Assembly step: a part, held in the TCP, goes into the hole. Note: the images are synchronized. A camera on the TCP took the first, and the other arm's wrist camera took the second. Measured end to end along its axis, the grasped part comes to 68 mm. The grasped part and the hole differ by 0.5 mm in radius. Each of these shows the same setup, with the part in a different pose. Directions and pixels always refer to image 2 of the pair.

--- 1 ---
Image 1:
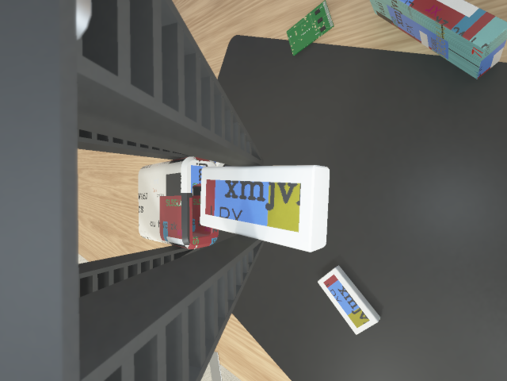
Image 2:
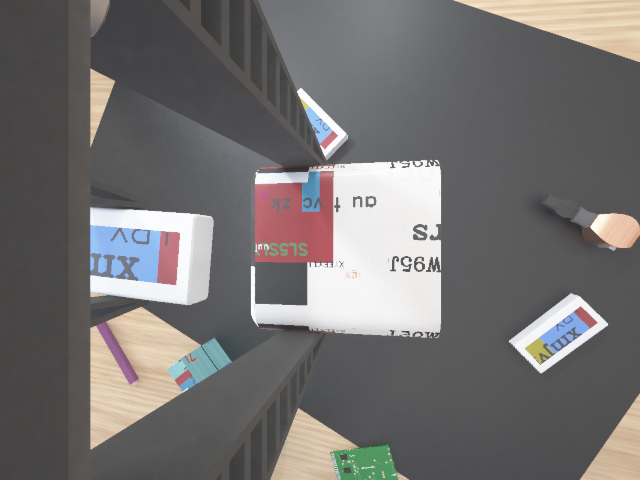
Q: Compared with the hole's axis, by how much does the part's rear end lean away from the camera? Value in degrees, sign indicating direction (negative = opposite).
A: 0
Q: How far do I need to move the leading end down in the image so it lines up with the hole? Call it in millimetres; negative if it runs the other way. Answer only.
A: -9.6
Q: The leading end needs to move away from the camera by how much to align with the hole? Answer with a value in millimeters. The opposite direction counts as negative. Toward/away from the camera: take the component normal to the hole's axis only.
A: 9.1
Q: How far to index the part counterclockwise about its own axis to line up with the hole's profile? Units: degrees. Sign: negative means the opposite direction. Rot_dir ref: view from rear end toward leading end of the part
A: 0
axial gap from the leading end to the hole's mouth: 19.8 mm

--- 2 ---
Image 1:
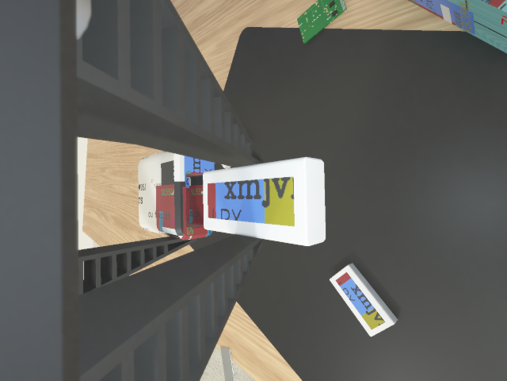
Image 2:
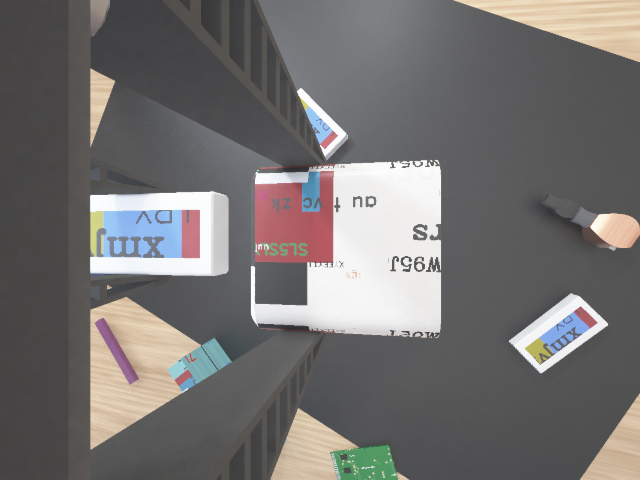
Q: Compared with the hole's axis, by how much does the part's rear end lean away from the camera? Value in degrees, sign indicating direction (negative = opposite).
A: 0
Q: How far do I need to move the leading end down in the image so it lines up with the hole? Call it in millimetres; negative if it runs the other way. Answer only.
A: 0.0
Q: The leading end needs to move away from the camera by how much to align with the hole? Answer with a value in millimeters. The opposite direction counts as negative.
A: 0.0
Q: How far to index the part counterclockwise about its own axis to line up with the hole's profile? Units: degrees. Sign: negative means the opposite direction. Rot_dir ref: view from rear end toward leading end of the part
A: 0
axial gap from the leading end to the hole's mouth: 17.1 mm

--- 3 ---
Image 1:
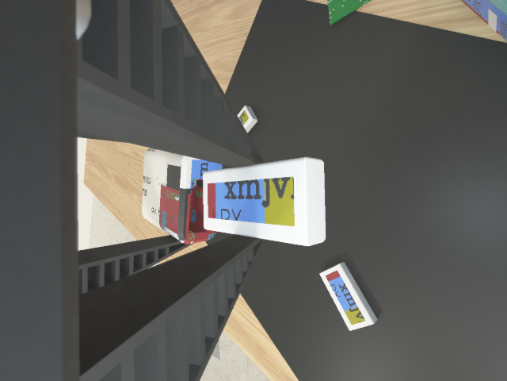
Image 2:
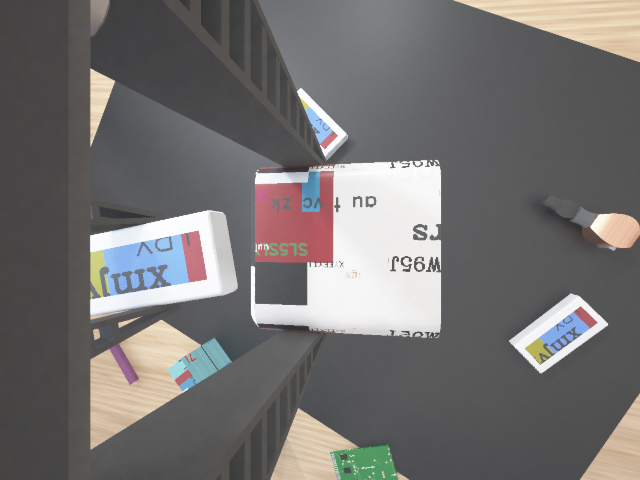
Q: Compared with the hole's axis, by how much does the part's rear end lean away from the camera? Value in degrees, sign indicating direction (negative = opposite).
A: 0
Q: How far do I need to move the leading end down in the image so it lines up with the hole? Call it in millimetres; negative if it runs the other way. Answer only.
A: -6.9
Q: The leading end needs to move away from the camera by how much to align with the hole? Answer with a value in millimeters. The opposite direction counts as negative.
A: 1.8
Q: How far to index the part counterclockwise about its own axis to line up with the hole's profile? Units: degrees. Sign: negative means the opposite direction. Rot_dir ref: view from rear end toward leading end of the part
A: 1
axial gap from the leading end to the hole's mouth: 14.8 mm

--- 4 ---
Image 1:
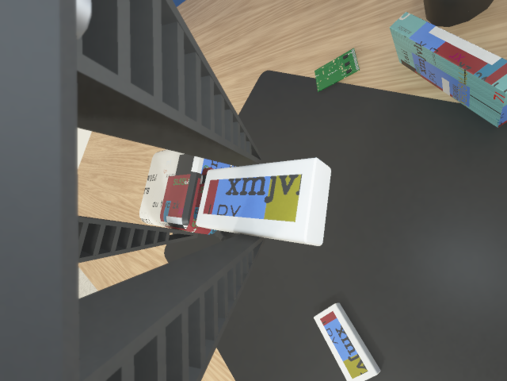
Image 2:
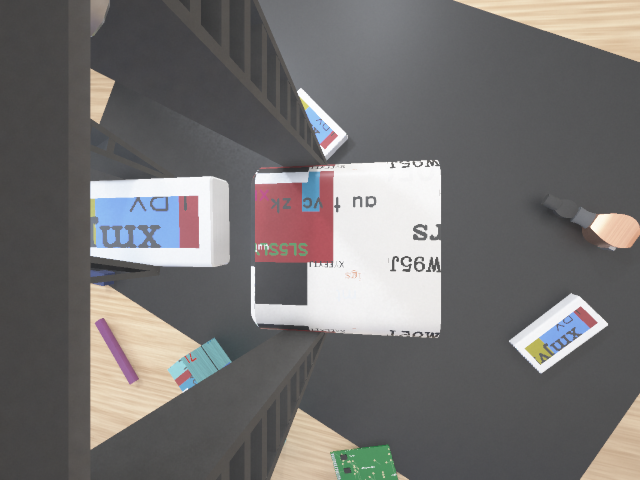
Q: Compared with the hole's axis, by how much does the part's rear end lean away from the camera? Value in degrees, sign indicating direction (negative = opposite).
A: 0
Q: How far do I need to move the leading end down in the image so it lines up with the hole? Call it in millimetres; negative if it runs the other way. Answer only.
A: 4.5
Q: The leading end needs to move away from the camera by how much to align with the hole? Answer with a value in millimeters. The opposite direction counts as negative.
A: 7.1
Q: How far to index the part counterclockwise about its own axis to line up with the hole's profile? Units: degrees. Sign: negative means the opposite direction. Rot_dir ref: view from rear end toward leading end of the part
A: 2
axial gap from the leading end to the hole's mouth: 13.2 mm

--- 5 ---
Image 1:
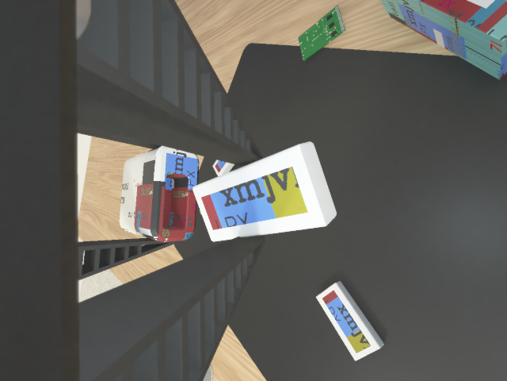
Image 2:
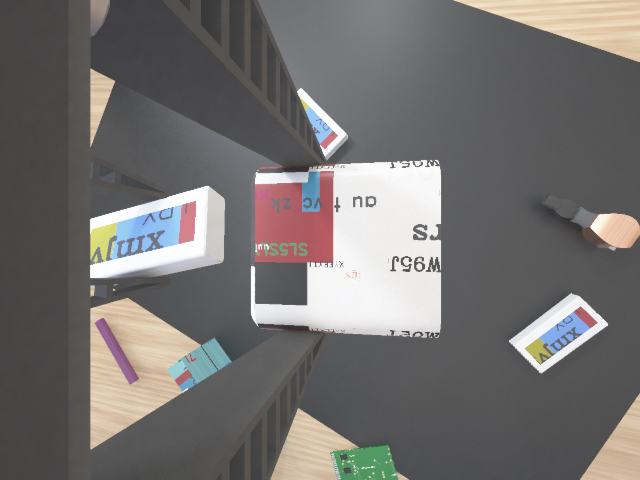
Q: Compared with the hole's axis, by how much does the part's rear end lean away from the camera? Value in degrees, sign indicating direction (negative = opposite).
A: 4
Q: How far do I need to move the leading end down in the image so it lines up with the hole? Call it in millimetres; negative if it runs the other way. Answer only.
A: 4.3
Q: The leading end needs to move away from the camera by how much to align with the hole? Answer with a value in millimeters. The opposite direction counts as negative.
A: -8.9
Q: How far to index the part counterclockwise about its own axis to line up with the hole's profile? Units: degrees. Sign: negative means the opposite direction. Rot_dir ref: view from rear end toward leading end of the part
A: -21
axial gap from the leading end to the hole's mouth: 24.1 mm

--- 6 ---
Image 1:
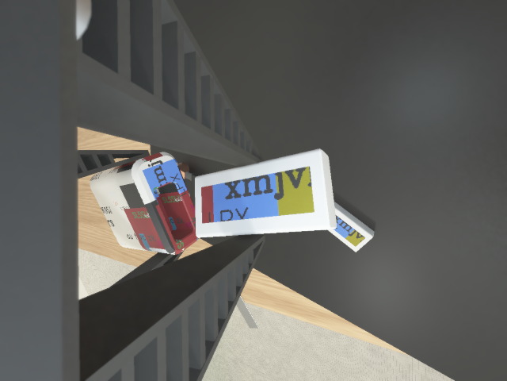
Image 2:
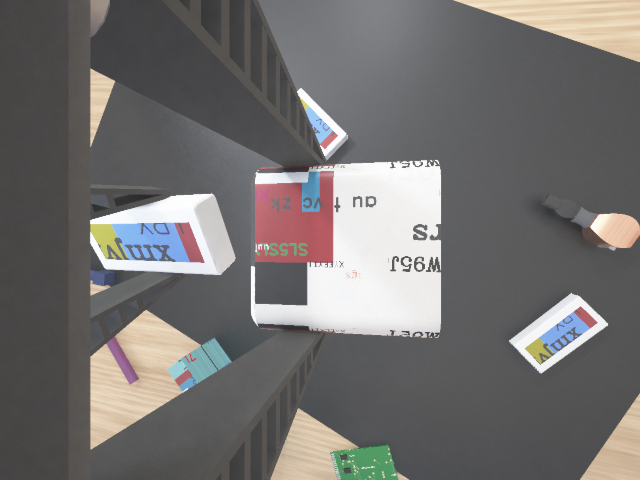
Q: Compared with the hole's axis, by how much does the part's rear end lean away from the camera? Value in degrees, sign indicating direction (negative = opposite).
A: 10
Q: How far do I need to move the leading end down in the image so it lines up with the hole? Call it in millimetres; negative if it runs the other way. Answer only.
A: -0.4
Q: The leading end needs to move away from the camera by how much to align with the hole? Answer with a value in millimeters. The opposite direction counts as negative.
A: -3.9
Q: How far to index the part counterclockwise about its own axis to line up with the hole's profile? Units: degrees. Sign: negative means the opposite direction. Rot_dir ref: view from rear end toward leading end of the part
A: 29
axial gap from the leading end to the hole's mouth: 20.9 mm
